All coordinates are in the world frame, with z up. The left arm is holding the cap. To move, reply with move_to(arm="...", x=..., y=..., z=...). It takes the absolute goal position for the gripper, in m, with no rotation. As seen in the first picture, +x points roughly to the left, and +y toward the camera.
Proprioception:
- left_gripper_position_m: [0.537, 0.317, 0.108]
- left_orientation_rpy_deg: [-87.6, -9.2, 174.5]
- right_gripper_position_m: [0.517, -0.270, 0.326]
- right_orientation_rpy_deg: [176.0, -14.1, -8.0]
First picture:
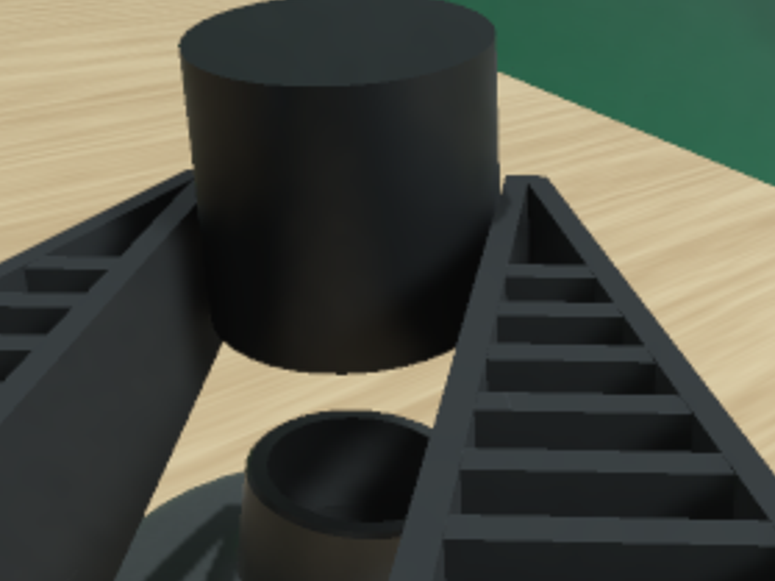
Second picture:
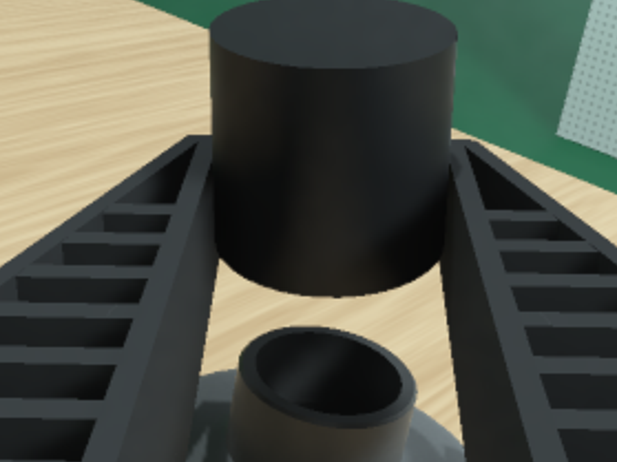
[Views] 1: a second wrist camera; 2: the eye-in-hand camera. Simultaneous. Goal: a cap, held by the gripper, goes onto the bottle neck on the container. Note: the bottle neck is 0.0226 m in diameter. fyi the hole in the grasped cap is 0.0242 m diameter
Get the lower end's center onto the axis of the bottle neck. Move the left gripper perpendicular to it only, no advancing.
move_to(arm="left", x=0.535, y=0.321, z=0.108)
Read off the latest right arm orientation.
[176.0, -14.1, -8.0]
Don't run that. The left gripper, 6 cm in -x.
move_to(arm="left", x=0.477, y=0.317, z=0.108)
